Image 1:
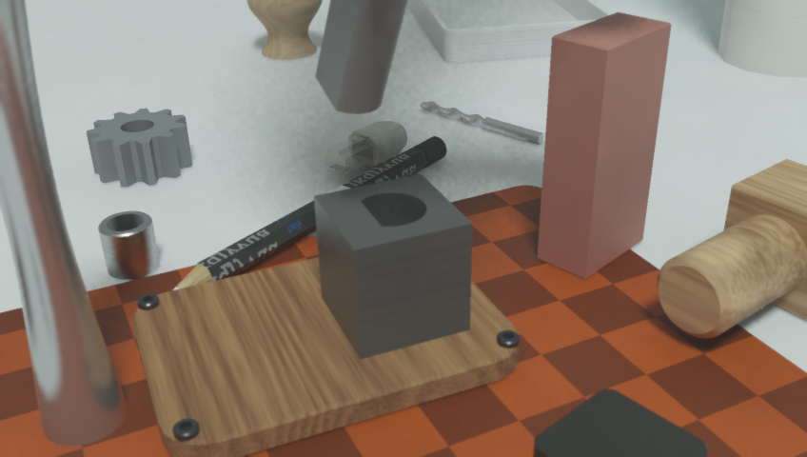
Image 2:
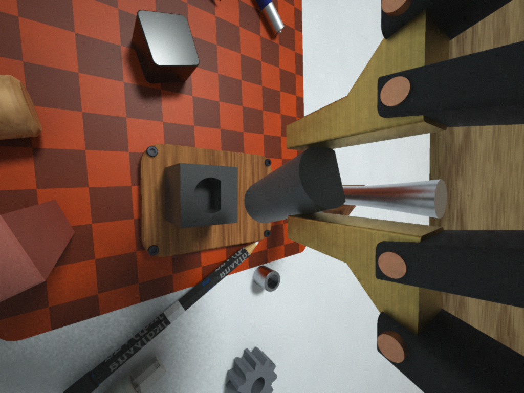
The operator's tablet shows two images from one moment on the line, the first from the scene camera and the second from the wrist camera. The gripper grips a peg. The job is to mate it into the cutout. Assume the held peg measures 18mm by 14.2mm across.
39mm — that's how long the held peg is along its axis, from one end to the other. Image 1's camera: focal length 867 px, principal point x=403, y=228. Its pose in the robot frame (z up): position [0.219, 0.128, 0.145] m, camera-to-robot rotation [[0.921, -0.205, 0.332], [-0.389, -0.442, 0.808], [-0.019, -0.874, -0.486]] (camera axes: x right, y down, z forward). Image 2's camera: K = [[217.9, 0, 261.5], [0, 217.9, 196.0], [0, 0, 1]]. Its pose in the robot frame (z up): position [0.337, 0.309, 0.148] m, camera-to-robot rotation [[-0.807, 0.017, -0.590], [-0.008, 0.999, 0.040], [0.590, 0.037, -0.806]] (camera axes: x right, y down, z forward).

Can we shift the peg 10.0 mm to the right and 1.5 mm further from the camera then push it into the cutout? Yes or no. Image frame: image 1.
No. Swing the peg's tail end 14 degrees to the left and 10 degrees further from the camera, pivoting on its tip. Roll it 2 degrees clockwise, as seen from its tail end. Then make that move, and slide it straight in.
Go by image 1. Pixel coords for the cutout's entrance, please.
x=390, y=209
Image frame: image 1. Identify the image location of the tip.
x=345, y=93
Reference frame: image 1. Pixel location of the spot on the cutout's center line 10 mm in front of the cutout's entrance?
x=389, y=174
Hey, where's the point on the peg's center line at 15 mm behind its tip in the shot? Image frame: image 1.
x=358, y=36
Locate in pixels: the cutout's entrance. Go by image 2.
x=211, y=195
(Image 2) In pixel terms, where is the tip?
x=263, y=202
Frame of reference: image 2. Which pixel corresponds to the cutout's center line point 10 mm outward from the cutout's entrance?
x=219, y=196
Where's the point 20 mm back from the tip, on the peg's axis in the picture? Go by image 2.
x=288, y=191
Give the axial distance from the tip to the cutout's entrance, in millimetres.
32.6
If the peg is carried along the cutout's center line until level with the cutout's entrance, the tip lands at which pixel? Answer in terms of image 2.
x=228, y=198
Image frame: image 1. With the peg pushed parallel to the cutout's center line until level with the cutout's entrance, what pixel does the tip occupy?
x=351, y=213
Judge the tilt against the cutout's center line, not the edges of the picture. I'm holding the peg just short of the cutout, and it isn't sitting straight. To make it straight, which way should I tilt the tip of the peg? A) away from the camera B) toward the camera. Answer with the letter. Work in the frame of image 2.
B
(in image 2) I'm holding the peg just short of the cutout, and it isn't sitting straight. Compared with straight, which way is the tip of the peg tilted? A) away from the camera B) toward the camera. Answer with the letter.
A
